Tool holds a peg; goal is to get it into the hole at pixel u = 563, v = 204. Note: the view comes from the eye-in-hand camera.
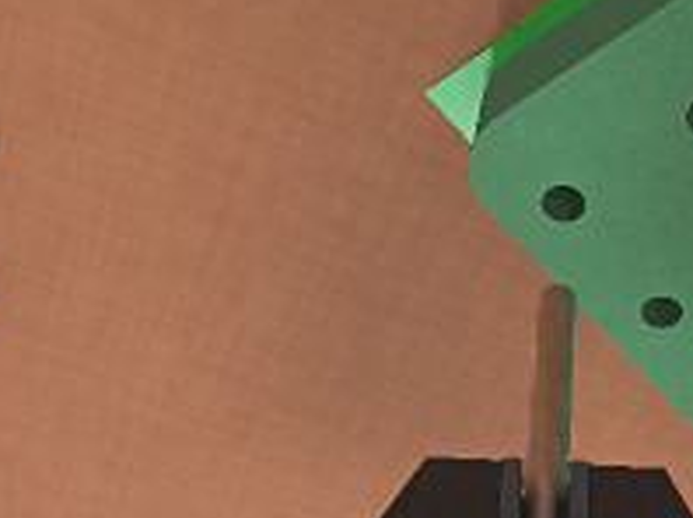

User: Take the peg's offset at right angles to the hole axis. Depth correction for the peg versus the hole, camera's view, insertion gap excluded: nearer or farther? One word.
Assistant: farther
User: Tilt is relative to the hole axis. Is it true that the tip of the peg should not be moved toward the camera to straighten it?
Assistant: Yes
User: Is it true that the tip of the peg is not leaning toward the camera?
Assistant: No
